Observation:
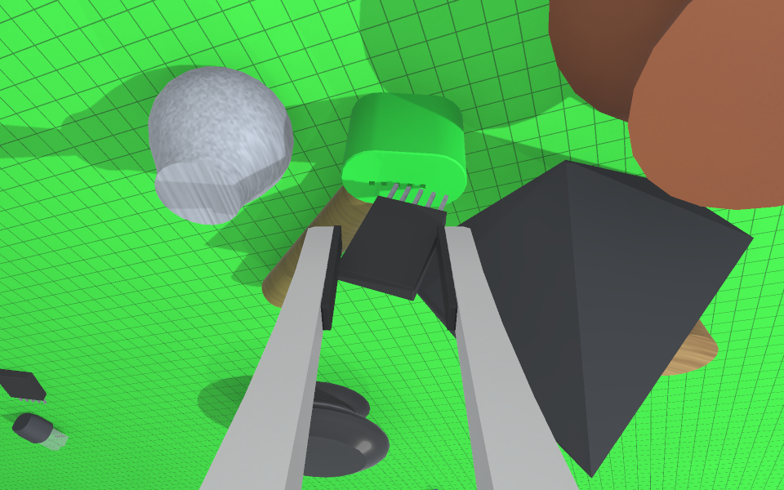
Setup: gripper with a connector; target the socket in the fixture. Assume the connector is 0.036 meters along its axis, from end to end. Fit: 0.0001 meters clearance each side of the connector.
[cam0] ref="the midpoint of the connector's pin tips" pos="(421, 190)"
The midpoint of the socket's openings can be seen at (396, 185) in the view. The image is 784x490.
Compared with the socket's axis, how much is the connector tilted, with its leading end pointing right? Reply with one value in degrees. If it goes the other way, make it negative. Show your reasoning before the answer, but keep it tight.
Leading end at (421, 190)
30 mm back along its center line: (382, 267)
If it were straight, that would be at (419, 278)
The difference has a component of 37.3 px left
At about 4.33 px/mm, that's 37.3 / 4.33 = 8.6 mm
Its back end leans asin(8.6 / 30) = 17° that way, so its leading end points right
Final answer: 17
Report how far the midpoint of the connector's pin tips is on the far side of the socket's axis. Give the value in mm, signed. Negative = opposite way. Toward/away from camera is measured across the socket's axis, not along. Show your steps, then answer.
Leading end at (421, 190), socket at (396, 185)
Gap along the axis ≈ 3.2 mm
Pushed straight in, it lands at (421, 182)
Its miss has a component of 3.3 px closer to the camera
Scale that way ≈ 2.74 px/mm
Offset = 3.3 / 2.74 = 1.2 mm
Final answer: -1.2
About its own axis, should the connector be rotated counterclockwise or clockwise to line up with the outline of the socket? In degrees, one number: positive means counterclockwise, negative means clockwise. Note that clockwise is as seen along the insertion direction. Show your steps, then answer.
Across its leading end, its midline runs from (394, 184) to (448, 196)
Matched to the socket, that would run from (394, 183) to (448, 197)
So it's rolled about 2° counterclockwise
Final answer: -2
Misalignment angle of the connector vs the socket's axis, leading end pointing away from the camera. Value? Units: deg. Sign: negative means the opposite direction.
4
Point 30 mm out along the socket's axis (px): (391, 269)
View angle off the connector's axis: 41 degrees
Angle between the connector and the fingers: 23 degrees
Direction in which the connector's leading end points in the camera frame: [0.34, -0.65, 0.68]
